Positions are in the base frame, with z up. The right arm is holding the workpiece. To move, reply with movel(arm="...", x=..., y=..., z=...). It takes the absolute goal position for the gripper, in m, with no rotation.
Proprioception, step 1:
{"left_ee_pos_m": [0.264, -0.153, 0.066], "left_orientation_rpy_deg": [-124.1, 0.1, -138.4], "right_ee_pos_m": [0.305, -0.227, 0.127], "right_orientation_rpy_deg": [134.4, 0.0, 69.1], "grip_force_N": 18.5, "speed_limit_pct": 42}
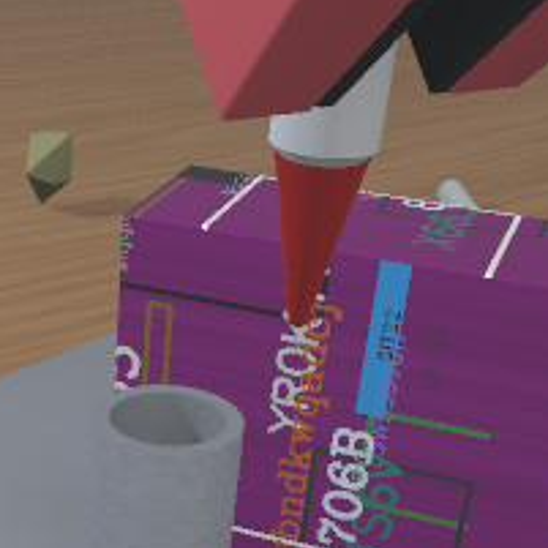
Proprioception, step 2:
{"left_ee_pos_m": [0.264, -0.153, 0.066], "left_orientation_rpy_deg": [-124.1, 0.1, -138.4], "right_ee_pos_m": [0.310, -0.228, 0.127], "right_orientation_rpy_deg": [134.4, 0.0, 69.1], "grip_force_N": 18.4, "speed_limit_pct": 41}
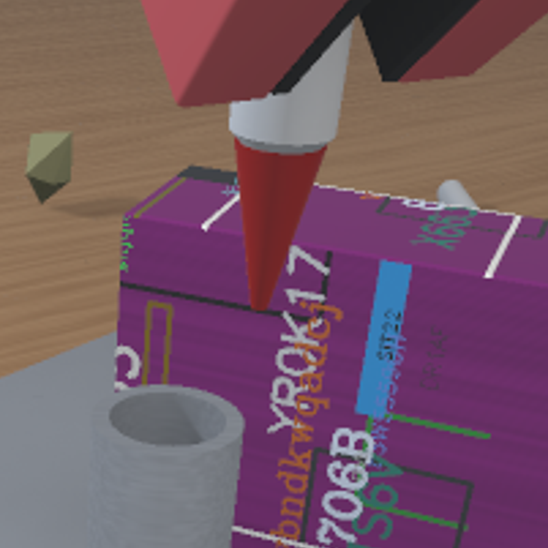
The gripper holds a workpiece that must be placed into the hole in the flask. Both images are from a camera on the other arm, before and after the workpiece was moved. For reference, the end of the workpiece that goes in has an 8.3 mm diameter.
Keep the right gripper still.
movel(arm="right", x=0.310, y=-0.228, z=0.127)
